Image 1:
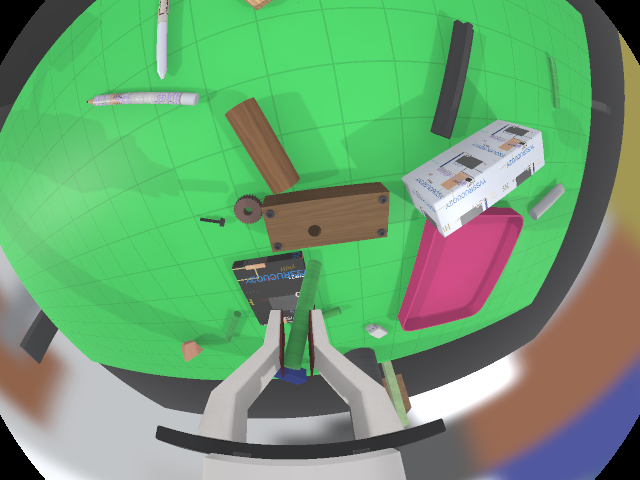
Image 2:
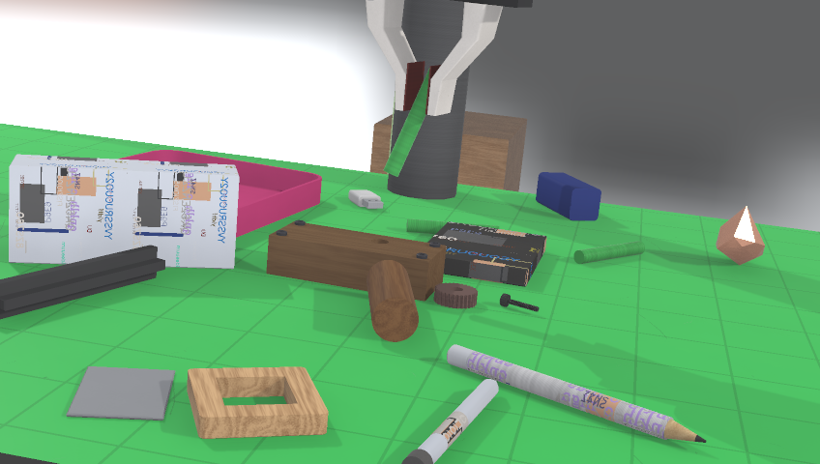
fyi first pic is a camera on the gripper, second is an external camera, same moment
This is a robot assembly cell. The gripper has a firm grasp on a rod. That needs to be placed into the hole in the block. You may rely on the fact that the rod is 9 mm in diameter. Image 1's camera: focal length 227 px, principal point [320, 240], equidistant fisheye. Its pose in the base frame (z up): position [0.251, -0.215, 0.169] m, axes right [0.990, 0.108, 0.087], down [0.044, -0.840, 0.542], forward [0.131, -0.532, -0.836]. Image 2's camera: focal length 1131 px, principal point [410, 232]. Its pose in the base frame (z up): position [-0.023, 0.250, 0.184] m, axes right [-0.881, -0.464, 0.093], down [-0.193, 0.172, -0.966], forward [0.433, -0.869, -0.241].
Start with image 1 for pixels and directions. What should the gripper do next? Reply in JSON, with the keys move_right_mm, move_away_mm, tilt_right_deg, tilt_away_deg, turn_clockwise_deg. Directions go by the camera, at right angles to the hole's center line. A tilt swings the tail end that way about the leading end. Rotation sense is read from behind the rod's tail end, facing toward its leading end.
{"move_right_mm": 2.7, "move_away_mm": 0.6, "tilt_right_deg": 16, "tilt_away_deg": -14, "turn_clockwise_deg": 0}
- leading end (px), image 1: [314, 264]
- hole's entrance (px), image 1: [314, 230]
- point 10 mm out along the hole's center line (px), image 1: [315, 238]
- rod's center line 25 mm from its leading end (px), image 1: [306, 300]
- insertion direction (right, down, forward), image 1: [-0.09, -0.54, 0.84]
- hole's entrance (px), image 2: [380, 241]
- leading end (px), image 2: [390, 173]
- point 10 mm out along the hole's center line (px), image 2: [381, 224]
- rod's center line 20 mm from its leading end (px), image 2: [405, 141]
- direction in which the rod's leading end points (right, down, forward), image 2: [-0.41, 0.91, 0.07]
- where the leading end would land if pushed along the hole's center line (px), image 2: [384, 242]
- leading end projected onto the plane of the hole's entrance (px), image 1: [311, 230]
